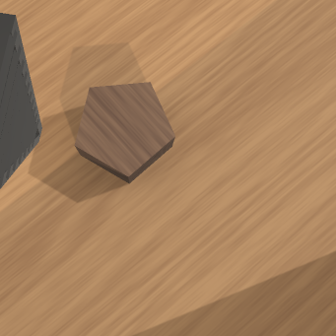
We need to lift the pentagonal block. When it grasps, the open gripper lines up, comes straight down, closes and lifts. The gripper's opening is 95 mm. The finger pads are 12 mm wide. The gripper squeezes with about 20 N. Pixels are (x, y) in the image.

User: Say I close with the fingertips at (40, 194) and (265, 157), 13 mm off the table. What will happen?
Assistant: It slips out as the fingers close.
